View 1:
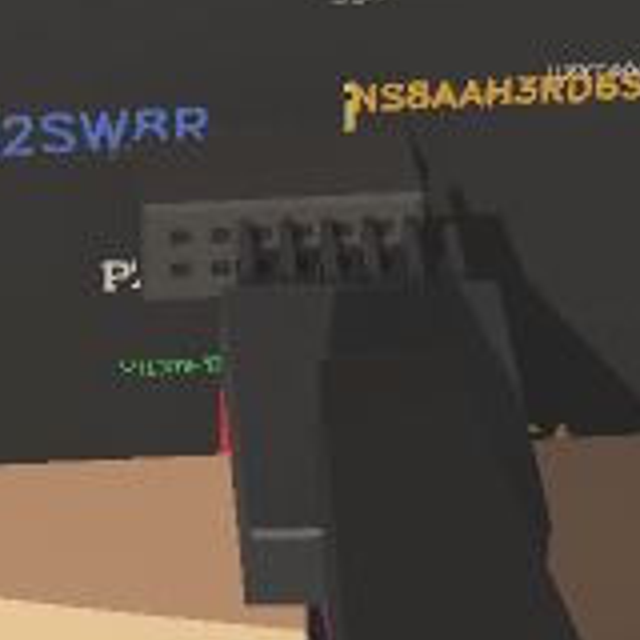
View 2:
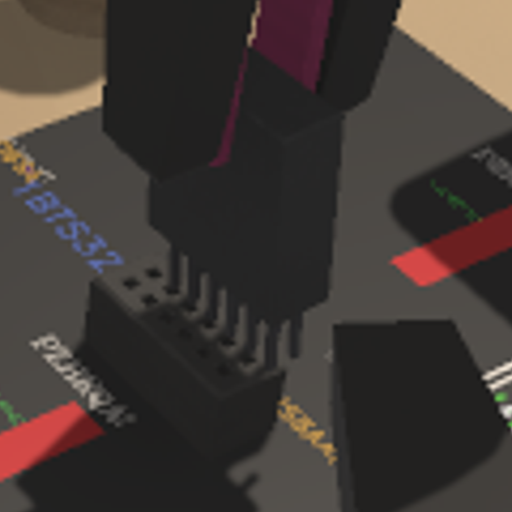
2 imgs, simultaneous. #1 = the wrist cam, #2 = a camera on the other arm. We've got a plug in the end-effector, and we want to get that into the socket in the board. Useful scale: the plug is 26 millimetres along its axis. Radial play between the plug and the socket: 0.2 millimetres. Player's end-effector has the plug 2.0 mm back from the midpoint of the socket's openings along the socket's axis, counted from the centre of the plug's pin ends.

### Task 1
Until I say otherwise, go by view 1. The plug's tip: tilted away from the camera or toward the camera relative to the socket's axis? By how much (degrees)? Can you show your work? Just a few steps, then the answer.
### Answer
If it were straight, the plug would be seen about 38° from end-on
It's seen about 43° from end-on
Its back end leans 43 - 38 = 5° away from the camera, so its tip points toward the camera
=> 5 degrees toward

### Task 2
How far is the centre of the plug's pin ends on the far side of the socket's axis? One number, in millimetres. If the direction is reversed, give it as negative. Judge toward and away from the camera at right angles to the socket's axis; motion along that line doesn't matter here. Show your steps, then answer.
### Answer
View 1: tip at (344, 245), socket at (282, 250)
View 2: tip at (232, 319), socket at (188, 319)
Let g be the gap along the axis, d the offset away from view 1's camera, and s the offset to the right in view 1
s ≈ 3.8 mm
In view 1 it looks 0.5 mm out along the axis: 0.61 g + 0.79 d - 0.01 s = 0.5
In view 2 it looks 0.7 mm out along the axis: 0.76 g - 0.56 d - 0.35 s = 0.7
Solving: g = 2.0 mm, d = -0.9 mm
=> -0.9

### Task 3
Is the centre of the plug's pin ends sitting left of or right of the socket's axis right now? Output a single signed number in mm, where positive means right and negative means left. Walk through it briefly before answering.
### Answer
Tip at (344, 245), socket at (282, 250)
Gap along the axis ≈ 2.0 mm
Pushed straight in, it lands at (339, 226)
Its miss has a component of 61.3 px right
Scale that way ≈ 16.03 px/mm
Offset = 61.3 / 16.03 = 3.8 mm
=> 3.8
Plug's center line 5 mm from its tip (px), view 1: (353, 301)
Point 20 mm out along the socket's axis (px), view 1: (331, 465)
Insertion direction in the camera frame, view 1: [-0.02, -0.47, 0.88]
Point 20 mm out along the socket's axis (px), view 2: (220, 136)
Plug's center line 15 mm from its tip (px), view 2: (240, 183)
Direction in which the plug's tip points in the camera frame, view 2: [0.03, 0.80, 0.60]
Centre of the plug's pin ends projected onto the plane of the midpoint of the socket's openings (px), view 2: (229, 337)
